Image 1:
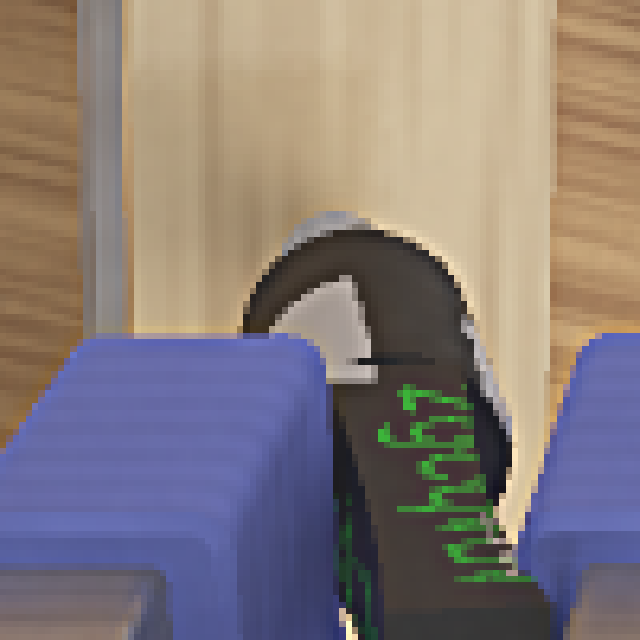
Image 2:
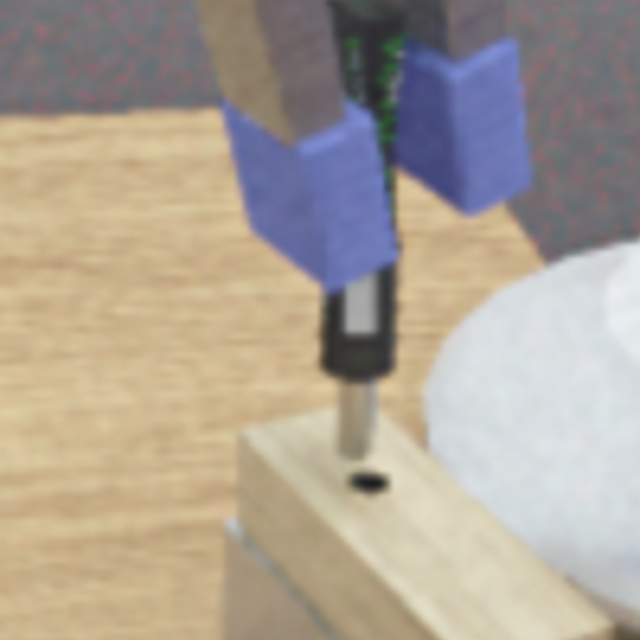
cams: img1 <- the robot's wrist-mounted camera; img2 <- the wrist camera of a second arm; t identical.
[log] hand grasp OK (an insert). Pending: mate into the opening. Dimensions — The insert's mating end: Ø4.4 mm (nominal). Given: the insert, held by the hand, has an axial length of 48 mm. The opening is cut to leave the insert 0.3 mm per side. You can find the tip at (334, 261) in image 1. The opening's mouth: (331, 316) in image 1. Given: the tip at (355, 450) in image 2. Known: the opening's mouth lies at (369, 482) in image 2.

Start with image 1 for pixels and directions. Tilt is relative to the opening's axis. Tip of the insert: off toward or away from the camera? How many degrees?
Away, 2°
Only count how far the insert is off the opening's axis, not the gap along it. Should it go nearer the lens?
No
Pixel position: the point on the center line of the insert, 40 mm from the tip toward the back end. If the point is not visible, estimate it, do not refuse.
(437, 619)
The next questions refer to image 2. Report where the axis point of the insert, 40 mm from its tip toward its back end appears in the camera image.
(365, 91)
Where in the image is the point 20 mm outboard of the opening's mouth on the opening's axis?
(379, 317)
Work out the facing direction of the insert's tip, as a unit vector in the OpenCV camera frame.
[-0.05, 0.78, 0.63]
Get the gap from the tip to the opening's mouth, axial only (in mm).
2.3 mm
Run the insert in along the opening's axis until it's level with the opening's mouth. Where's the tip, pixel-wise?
(354, 469)
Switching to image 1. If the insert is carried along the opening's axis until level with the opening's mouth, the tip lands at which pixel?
(329, 244)
